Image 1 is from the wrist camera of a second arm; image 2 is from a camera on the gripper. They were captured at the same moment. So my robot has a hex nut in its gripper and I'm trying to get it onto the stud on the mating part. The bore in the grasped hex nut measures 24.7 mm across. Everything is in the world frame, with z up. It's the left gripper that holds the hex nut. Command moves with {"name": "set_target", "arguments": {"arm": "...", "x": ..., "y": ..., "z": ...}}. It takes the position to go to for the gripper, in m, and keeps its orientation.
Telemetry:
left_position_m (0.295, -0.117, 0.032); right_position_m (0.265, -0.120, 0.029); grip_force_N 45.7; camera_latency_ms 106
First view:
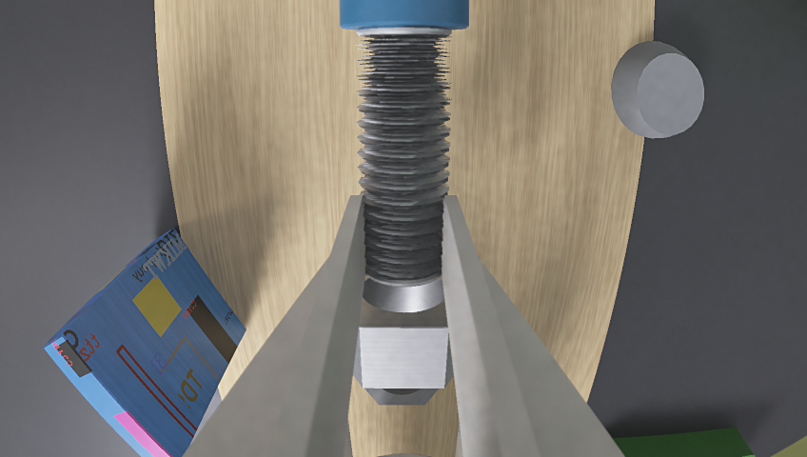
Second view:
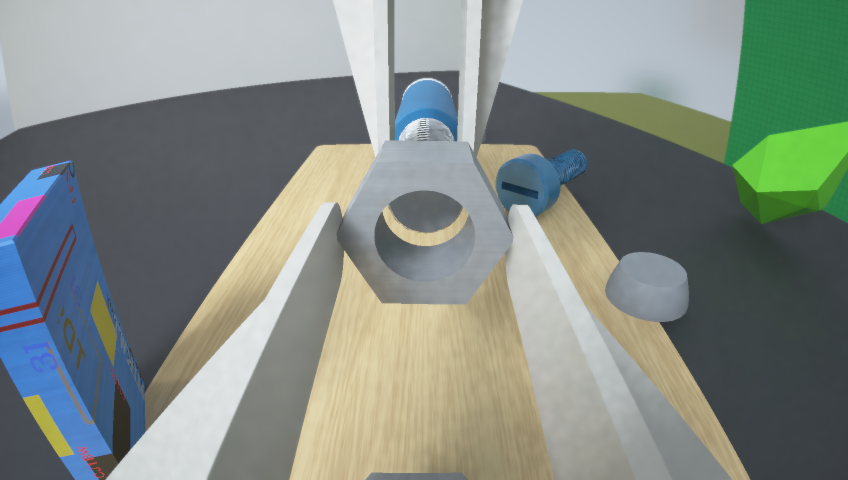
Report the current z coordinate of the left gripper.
0.032
